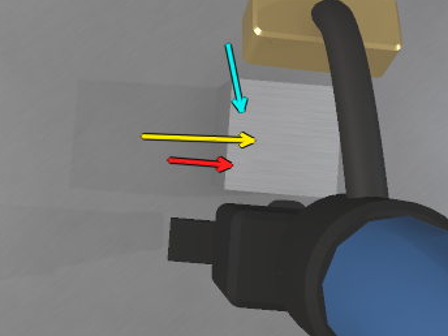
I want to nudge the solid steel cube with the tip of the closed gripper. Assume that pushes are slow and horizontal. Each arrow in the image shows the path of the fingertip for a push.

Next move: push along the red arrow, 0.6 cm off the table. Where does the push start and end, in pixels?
From (170, 160) to (229, 165)

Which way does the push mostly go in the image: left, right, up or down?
right

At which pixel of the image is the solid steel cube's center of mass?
(272, 139)

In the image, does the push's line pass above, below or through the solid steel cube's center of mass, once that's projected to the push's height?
Below it

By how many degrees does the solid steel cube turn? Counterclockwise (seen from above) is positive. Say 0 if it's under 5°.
10
